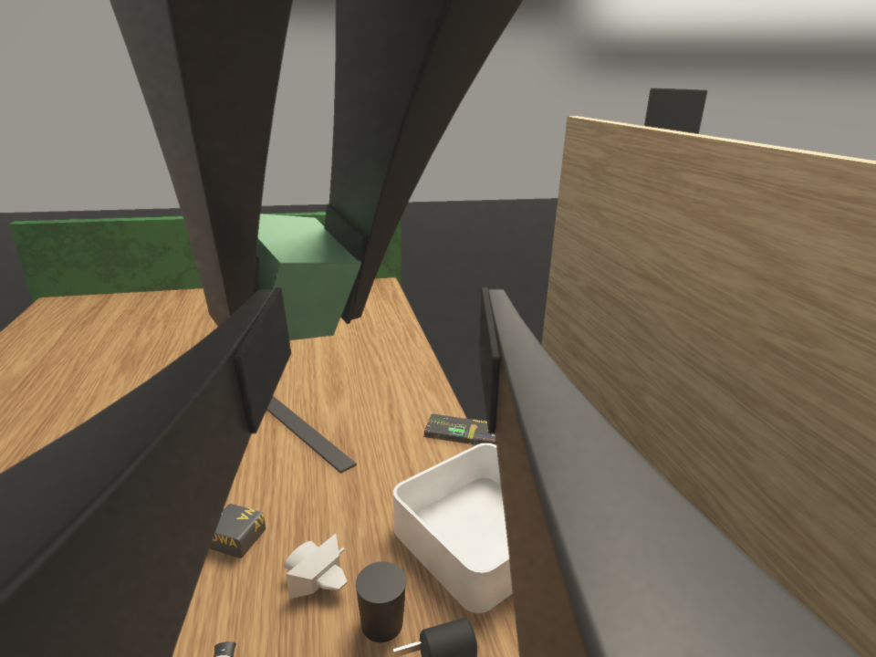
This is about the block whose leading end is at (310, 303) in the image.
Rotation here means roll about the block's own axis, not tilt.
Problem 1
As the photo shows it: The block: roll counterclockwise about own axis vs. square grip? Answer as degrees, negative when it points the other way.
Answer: -13
